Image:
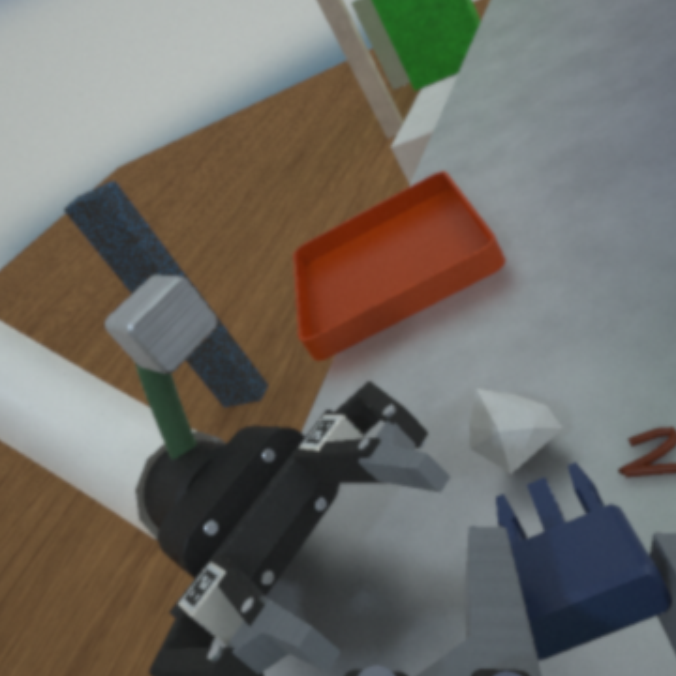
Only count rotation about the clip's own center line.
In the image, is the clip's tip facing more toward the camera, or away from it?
away
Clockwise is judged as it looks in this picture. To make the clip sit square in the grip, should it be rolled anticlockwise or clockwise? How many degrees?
28° clockwise
